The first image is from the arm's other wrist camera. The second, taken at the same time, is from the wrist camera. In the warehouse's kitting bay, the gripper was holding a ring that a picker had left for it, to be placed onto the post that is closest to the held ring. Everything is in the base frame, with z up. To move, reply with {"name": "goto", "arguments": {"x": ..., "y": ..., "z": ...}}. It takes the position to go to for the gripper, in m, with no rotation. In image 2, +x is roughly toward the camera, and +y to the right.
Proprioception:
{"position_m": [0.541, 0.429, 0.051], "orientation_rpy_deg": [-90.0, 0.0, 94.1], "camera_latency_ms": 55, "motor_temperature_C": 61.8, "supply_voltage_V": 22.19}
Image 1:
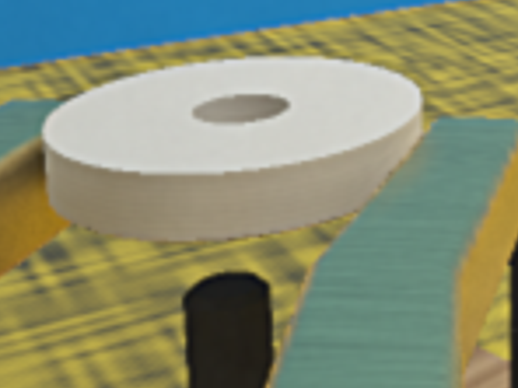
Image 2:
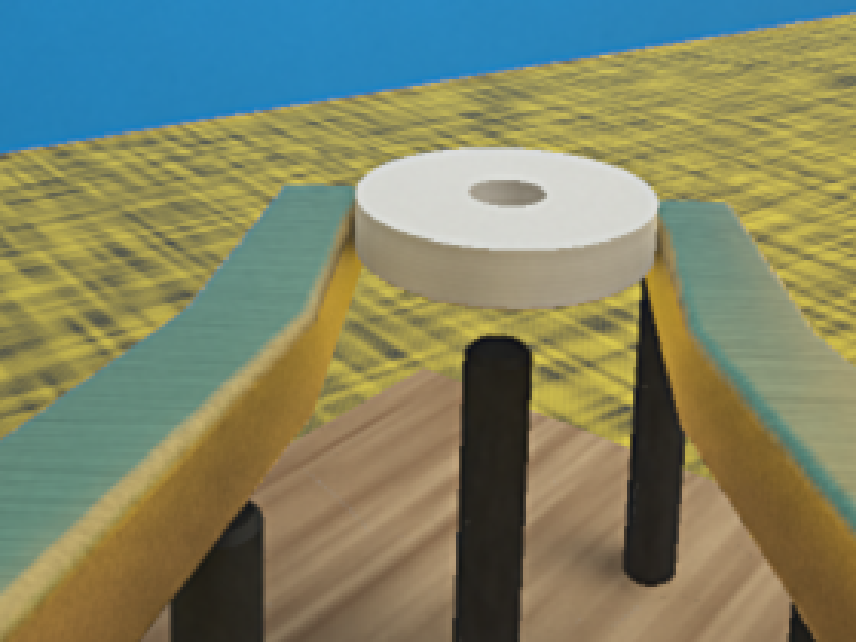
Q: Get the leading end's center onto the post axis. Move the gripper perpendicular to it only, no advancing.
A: {"name": "goto", "arguments": {"x": 0.545, "y": 0.429, "z": 0.051}}
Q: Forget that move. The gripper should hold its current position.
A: {"name": "goto", "arguments": {"x": 0.541, "y": 0.429, "z": 0.051}}
